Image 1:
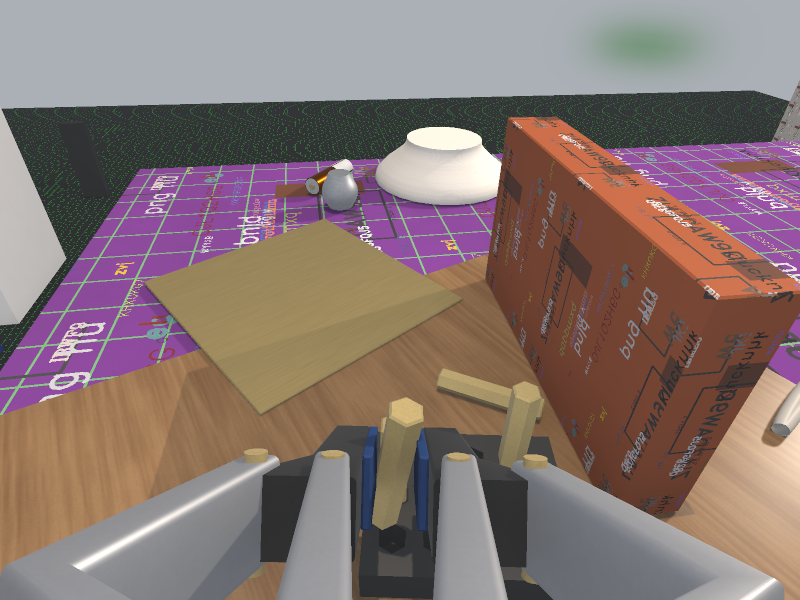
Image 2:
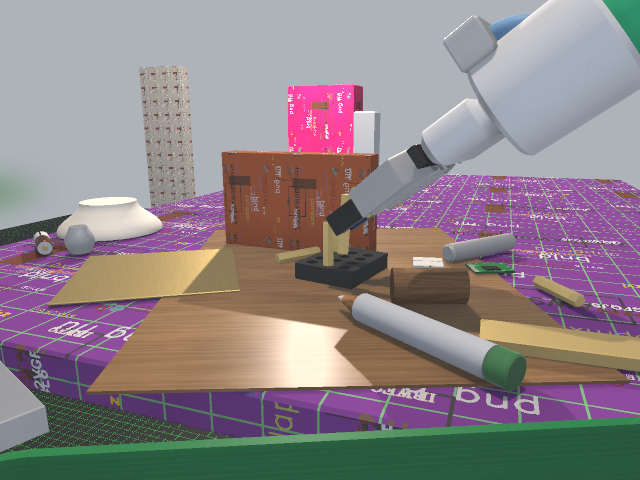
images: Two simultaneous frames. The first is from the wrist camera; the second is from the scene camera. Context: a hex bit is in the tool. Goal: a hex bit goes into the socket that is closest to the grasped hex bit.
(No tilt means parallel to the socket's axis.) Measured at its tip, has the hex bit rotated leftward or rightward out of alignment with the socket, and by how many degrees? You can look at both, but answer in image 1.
Leftward, 7°
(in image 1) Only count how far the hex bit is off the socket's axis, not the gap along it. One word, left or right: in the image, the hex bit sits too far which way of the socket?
left
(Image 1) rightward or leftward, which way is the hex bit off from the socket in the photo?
leftward
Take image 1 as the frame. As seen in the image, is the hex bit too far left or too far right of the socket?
Too far left
